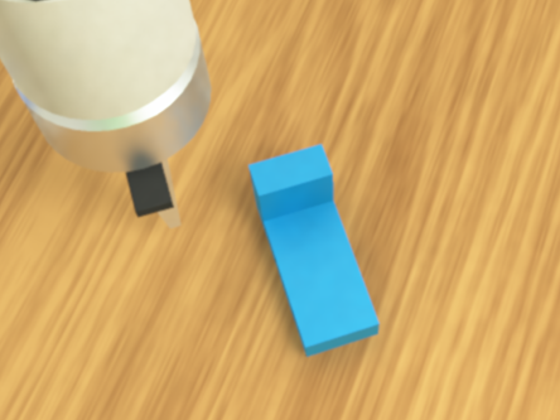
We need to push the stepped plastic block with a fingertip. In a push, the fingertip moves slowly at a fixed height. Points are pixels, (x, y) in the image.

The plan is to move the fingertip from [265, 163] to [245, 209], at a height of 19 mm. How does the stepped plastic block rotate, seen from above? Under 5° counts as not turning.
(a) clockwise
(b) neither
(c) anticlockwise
c
